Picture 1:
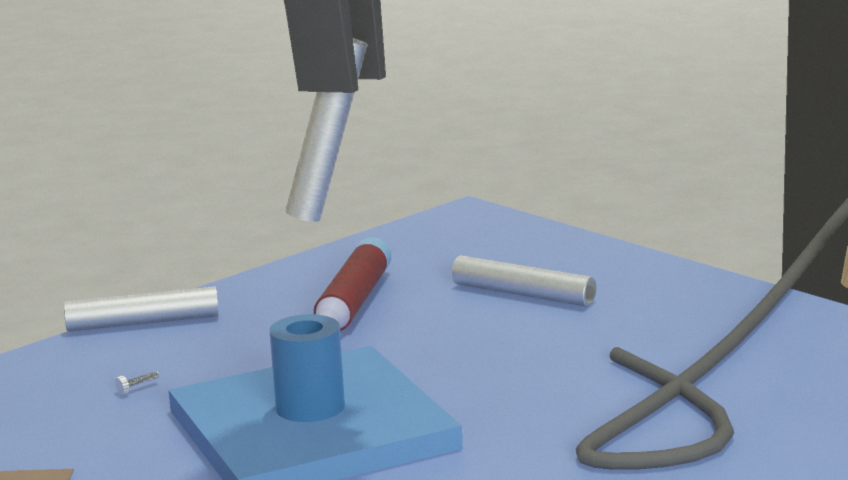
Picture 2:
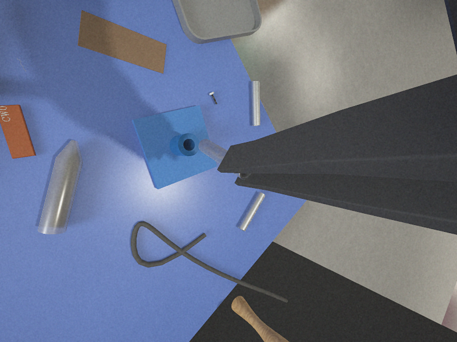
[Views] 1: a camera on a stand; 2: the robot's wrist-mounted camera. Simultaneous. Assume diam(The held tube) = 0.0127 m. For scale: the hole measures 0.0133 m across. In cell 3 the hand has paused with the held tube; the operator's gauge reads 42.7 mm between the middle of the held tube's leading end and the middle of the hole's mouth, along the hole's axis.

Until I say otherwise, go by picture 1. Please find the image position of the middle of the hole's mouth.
(304, 327)

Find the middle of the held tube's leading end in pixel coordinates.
(302, 215)

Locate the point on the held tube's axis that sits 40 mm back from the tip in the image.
(331, 106)

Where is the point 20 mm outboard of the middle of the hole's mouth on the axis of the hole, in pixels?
(300, 275)

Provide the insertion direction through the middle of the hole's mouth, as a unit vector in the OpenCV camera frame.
[0.05, 0.94, 0.34]

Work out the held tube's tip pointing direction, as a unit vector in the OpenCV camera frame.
[-0.27, 0.94, 0.23]

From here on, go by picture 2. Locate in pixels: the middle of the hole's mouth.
(189, 144)

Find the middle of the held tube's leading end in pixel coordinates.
(204, 145)

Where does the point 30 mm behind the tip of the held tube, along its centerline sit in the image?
(221, 156)

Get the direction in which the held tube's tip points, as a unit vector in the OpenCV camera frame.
[-0.55, -0.38, 0.75]

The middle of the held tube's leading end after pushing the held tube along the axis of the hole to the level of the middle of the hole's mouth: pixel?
(187, 146)

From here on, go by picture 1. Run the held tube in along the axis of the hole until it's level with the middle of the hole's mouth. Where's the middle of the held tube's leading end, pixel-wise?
(310, 328)

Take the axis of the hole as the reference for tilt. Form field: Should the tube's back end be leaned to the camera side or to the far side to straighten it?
The back end should be leaned 4.1° to the camera side.

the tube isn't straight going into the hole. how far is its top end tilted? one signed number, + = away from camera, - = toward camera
+4.1°

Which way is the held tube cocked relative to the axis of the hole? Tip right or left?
left

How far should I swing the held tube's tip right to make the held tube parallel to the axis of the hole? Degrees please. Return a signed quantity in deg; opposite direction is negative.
18.4

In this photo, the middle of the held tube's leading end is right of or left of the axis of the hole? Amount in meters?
right, 0.002 m

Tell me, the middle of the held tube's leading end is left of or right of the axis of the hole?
right

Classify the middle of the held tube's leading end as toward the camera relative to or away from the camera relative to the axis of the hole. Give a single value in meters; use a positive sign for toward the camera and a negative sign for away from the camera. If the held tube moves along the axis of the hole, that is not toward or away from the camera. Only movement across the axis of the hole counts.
0.001

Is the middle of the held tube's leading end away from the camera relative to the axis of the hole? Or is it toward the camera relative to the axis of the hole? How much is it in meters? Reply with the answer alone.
toward, 0.001 m

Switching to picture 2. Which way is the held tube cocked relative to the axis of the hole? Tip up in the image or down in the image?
up

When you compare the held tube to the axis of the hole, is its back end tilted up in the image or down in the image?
down
